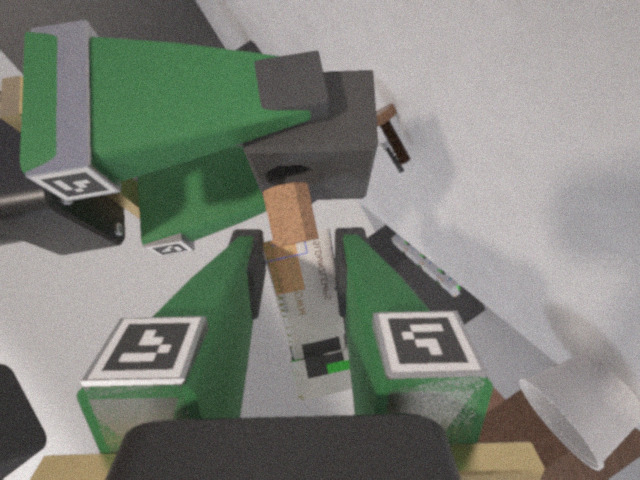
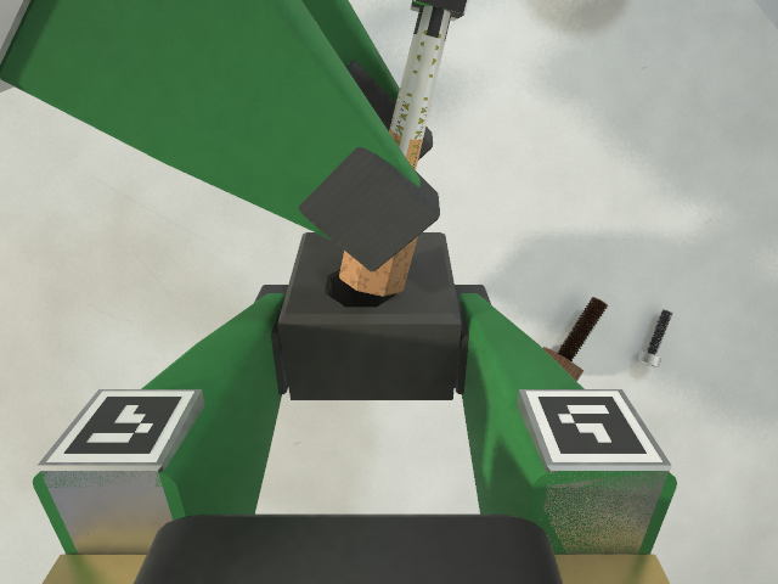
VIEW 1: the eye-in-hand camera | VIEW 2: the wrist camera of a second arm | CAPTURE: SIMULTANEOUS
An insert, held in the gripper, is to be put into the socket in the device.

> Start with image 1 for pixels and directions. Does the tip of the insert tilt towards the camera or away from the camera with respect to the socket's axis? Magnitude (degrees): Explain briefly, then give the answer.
If it were straight, the insert would be seen about 66° from end-on
It's seen about 79° from end-on
Its tail end leans 79 - 66 = 13° away from the camera, so its tip points towards the camera
=> Towards, 13°
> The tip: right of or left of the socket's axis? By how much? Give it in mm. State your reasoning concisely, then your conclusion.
Tip at (285, 188), socket at (292, 177)
Gap along the axis ≈ 3.3 mm
Pushed straight in, it lands at (285, 180)
Its miss has a component of 6.8 px left
Scale that way ≈ 2.73 px/mm
Offset = 6.8 / 2.73 = 2.5 mm
=> Left, 2.5 mm
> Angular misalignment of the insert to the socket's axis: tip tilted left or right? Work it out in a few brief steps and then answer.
Tip at (285, 188)
50 mm back along its center line: (313, 322)
If it were straight, that would be at (285, 327)
The difference has a component of 29.2 px right
At about 2.88 px/mm, that's 29.2 / 2.88 = 10.1 mm
Its tail end leans asin(10.1 / 50) = 12° that way, so its tip points left
=> Left
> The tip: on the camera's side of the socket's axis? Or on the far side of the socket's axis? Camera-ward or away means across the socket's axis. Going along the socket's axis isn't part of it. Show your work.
Image 1: tip at (285, 188), socket at (292, 177)
Image 2: tip at (371, 280), socket at (362, 284)
Let g be the gap along the axis, d the offset away from image 1's camera, and s the offset to the right in image 1
s ≈ -2.5 mm
In image 1 it looks 4.1 mm out along the axis: 0.91 g + 0.42 d = 4.1
In image 2 it looks 2.3 mm across the axis (right is positive): 0.99 d + 0.16 s = 2.3
Solving: g = 3.2 mm, d = 2.7 mm
=> Far side
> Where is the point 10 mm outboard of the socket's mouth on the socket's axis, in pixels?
(292, 202)
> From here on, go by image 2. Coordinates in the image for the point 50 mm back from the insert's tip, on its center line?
(421, 70)
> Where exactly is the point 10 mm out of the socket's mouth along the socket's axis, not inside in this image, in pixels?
(361, 251)
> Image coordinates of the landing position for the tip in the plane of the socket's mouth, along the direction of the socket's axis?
(371, 290)
